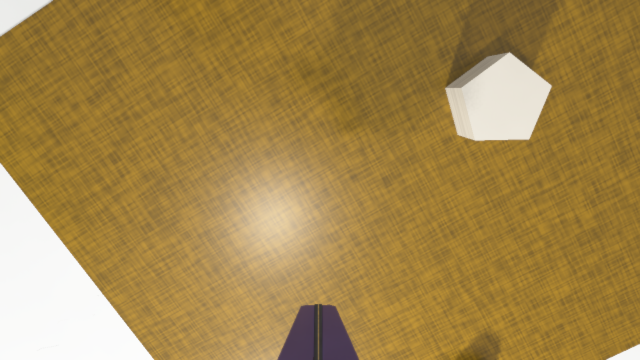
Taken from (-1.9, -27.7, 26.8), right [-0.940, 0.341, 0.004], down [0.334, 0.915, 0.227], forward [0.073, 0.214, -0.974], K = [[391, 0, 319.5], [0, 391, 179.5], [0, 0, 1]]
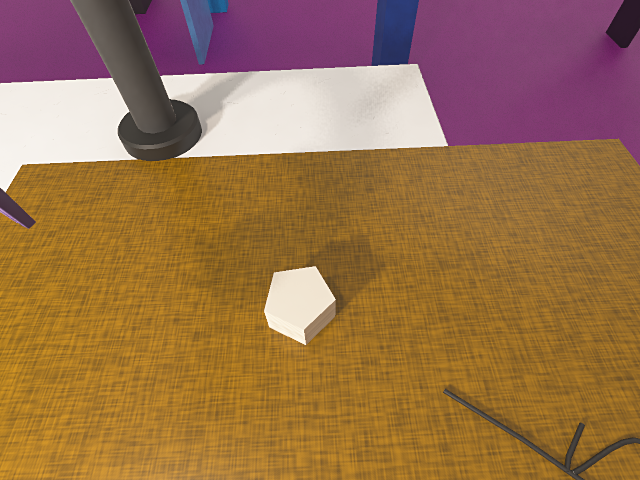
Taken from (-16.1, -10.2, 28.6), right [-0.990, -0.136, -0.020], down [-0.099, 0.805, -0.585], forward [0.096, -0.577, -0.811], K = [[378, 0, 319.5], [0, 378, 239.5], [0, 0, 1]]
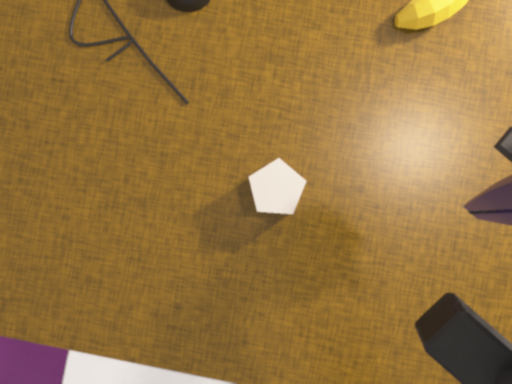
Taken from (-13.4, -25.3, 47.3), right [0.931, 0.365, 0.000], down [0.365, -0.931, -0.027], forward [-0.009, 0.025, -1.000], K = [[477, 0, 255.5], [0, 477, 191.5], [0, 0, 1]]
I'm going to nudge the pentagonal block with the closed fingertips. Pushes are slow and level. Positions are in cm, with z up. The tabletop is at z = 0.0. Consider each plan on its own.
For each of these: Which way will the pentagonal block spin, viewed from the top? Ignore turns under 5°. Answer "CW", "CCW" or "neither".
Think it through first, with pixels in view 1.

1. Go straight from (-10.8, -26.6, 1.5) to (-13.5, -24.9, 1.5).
Center of mass: (494, 101)
Path: (459, 55) to (508, 67)
Looking along the push, its line passes 2.2 cm left of the center of mass.
Pushing on the left turns it clockwise.
Answer: CW

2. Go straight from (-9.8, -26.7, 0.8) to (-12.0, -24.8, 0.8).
Center of mass: (494, 101)
Path: (440, 60) to (480, 77)
Looking along the push, its line passes 1.1 cm left of the center of mass.
Pushing on the left turns it clockwise.
Answer: CW

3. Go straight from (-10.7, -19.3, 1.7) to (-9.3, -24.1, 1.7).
Center of mass: (494, 101)
Path: (489, 165) to (447, 103)
Looking along the push, its line passes 2.5 cm left of the center of mass.
Pushing on the left turns it clockwise.
Answer: CW
